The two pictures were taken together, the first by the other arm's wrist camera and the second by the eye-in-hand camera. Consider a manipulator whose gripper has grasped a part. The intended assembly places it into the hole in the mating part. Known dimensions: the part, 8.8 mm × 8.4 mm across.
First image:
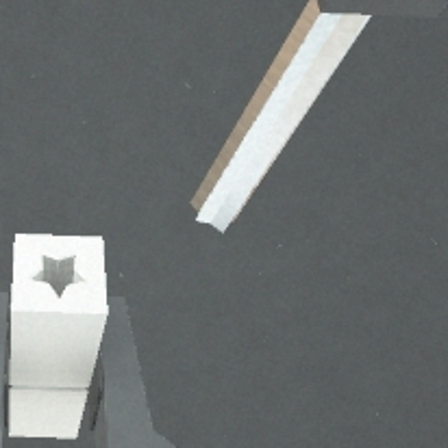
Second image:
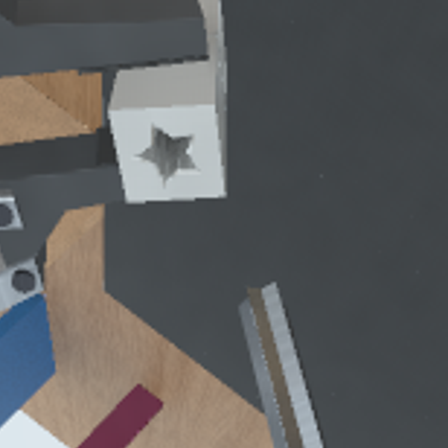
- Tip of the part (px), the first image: (211, 216)
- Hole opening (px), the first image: (59, 271)
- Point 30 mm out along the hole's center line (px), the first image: (74, 140)
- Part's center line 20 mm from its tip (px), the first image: (268, 125)
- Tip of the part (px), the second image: (261, 297)
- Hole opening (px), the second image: (169, 155)
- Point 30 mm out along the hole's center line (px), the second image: (157, 261)
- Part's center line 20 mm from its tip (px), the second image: (284, 385)
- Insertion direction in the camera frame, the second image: [-0.06, -0.71, 0.70]
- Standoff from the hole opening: 2 mm
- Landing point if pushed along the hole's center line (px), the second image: (260, 291)
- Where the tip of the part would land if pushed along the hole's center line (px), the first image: (208, 222)
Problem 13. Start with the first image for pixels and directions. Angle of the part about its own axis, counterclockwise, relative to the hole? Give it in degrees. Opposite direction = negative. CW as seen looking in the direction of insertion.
17
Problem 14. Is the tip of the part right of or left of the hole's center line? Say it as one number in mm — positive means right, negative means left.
23
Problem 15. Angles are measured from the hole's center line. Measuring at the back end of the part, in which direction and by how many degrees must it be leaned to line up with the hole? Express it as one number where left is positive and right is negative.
+11°
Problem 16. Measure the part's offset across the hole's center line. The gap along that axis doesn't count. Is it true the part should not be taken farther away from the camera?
Yes
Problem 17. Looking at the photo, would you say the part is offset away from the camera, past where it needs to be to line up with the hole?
Yes
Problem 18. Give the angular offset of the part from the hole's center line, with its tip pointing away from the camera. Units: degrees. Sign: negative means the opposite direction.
-13
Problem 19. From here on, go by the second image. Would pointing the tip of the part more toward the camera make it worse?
Yes
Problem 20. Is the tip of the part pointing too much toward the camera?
Yes
